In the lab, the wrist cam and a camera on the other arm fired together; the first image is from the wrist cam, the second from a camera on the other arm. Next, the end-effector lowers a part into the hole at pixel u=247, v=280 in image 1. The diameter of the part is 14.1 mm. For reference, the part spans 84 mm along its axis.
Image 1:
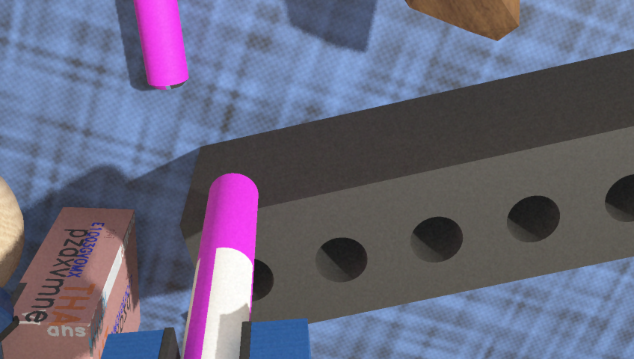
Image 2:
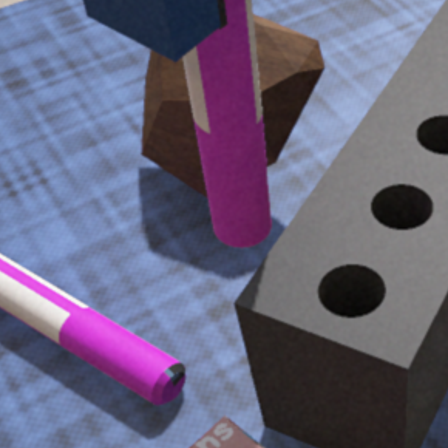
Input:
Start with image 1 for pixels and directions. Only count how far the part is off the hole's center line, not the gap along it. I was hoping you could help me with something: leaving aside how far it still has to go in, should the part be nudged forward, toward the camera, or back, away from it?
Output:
back
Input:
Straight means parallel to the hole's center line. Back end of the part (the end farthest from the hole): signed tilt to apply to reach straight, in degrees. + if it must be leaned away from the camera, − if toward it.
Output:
-4.0°
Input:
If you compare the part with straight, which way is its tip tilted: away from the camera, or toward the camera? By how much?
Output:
Toward the camera, 4.0 degrees
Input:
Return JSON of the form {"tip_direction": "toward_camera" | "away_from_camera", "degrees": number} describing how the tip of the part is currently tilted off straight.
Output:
{"tip_direction": "toward_camera", "degrees": 4.0}
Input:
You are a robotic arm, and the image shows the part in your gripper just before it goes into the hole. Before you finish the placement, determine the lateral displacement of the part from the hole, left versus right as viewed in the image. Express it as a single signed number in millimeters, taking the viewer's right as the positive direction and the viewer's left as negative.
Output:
-7.0 mm
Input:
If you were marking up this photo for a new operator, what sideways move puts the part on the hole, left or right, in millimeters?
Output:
Right, 7.0 mm
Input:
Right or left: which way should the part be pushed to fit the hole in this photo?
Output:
It should be pushed to the right.
